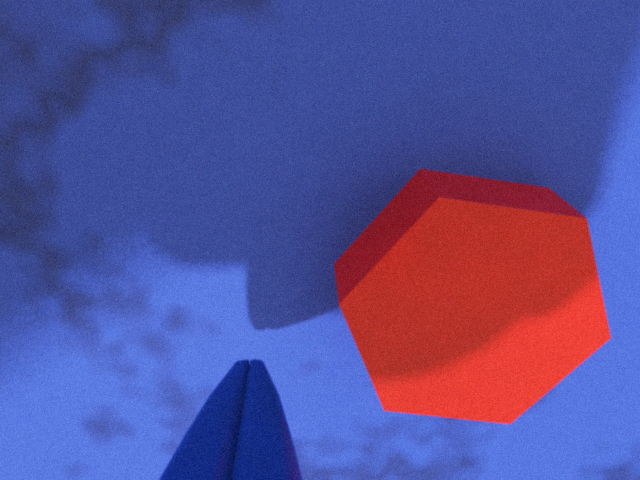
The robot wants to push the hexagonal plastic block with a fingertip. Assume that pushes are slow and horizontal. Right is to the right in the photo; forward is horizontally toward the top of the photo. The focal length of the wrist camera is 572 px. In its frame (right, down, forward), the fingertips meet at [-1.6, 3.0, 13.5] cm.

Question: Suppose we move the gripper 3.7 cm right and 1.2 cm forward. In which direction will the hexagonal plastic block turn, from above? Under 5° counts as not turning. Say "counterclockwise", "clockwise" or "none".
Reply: none

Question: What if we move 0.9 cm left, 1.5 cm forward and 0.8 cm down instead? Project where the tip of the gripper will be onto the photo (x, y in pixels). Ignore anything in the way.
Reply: [211, 296]

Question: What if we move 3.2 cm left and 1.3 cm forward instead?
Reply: [104, 322]

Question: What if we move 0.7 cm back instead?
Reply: [252, 390]
